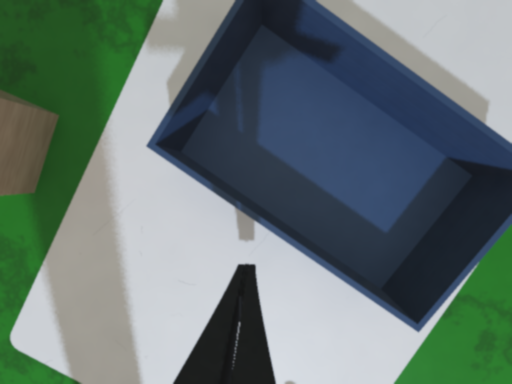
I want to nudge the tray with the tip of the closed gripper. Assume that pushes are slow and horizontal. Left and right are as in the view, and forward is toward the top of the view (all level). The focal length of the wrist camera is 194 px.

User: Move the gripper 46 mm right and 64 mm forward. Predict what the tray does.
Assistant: It slides along with almost no turn.
